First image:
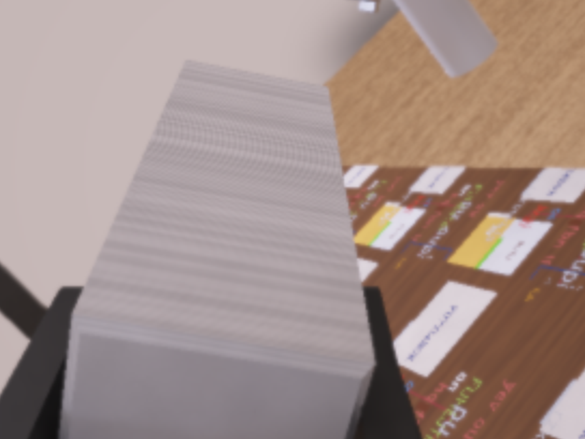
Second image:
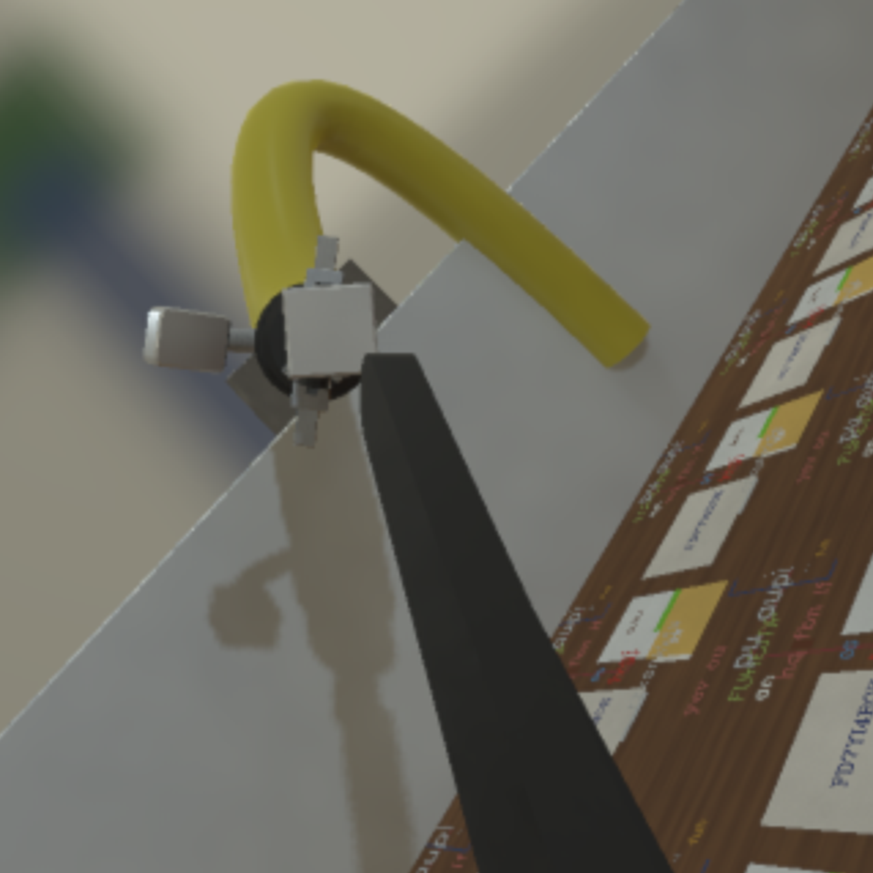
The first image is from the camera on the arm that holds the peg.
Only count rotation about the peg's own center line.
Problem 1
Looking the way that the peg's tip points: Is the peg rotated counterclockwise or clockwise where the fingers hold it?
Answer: Clockwise
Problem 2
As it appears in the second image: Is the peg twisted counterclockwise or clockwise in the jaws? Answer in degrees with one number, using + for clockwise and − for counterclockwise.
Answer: -11
